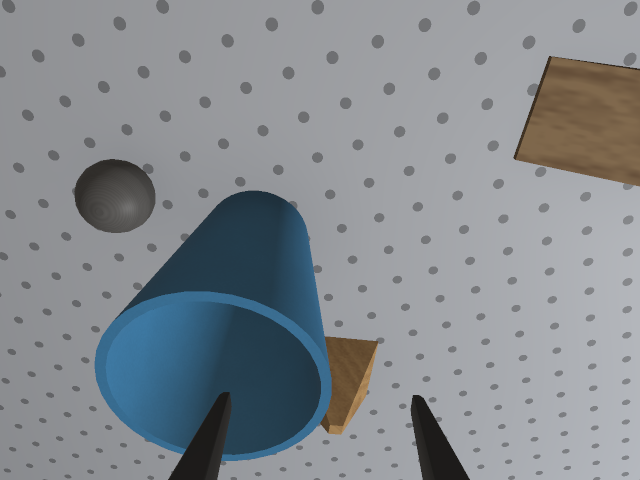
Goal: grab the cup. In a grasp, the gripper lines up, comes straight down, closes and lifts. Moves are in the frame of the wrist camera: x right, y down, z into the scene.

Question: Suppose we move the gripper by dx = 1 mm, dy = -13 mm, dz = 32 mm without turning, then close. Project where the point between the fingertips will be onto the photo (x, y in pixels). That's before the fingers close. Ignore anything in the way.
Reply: [322, 334]

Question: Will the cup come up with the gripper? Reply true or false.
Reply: true
